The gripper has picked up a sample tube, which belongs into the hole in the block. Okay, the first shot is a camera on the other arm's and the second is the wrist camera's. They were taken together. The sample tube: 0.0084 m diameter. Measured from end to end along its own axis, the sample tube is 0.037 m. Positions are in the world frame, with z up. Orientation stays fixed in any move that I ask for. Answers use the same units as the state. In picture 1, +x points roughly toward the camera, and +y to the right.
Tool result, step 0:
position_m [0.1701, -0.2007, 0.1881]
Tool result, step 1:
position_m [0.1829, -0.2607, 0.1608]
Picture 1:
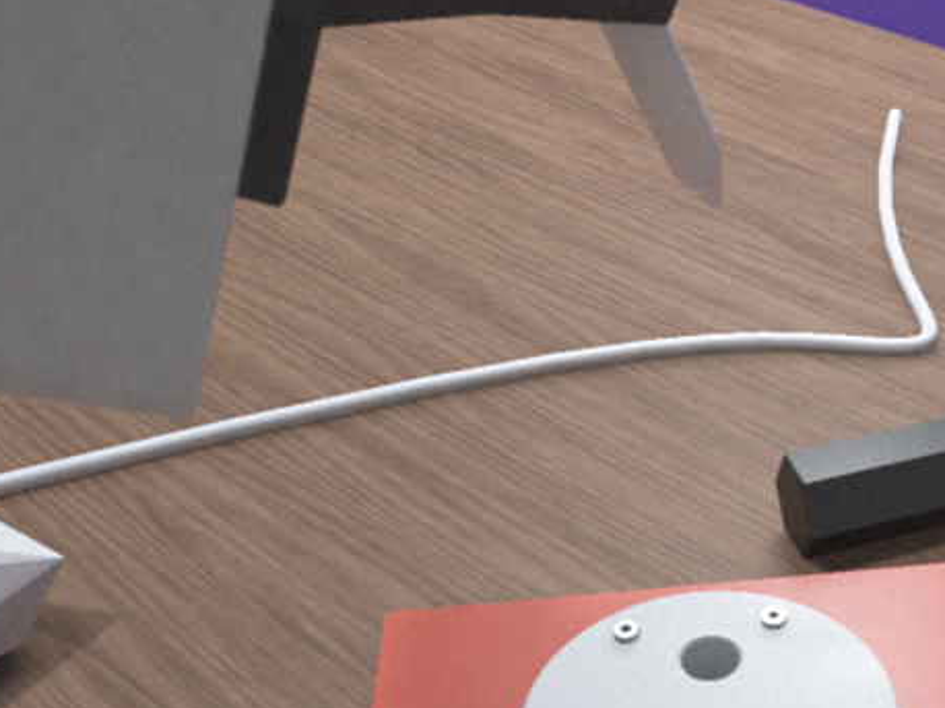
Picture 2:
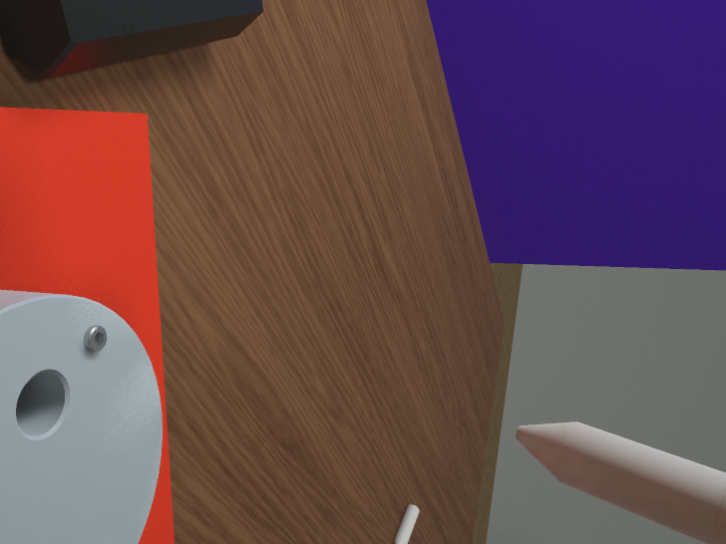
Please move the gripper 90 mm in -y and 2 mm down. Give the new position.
[0.1829, -0.3507, 0.1588]
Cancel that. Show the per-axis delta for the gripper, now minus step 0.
[0.0128, -0.0600, -0.0273]
